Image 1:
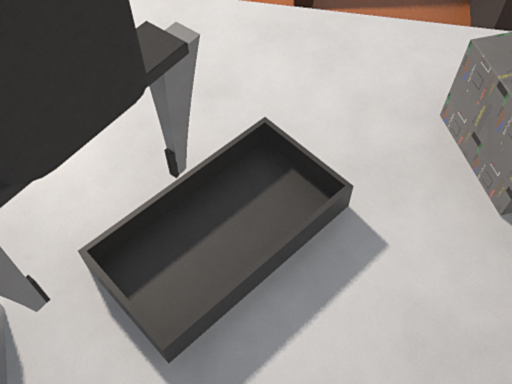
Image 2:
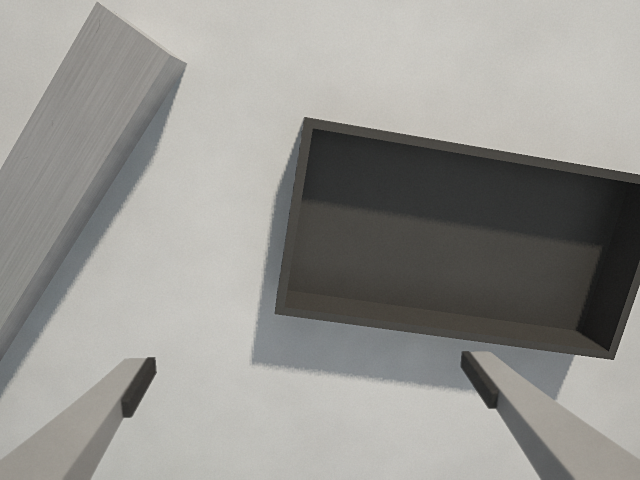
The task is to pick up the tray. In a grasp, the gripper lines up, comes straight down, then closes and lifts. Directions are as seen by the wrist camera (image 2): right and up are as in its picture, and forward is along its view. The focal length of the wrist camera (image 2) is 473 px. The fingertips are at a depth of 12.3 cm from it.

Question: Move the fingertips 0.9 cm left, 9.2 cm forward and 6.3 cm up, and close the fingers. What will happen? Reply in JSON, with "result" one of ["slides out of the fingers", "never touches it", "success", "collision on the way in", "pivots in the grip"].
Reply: {"result": "success"}
